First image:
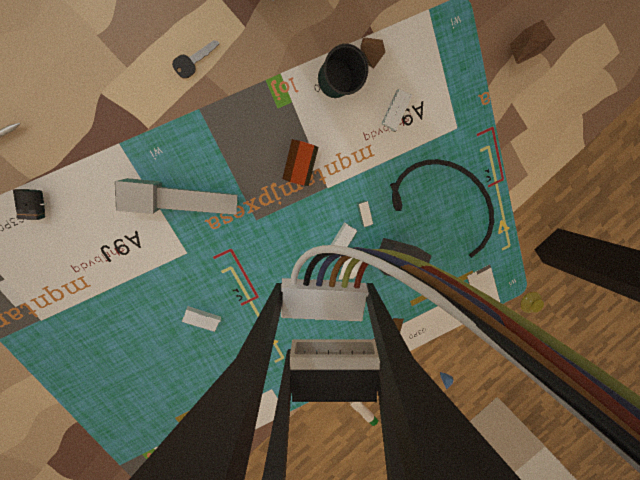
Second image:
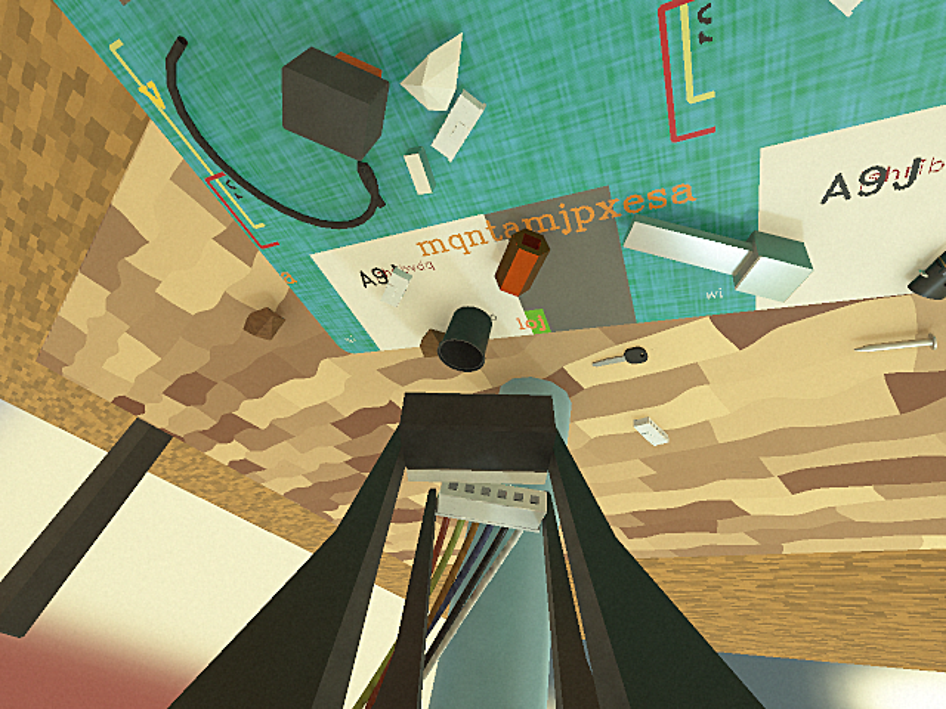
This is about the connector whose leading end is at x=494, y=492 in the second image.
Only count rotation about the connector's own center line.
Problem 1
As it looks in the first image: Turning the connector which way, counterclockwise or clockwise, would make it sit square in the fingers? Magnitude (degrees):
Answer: 6° clockwise
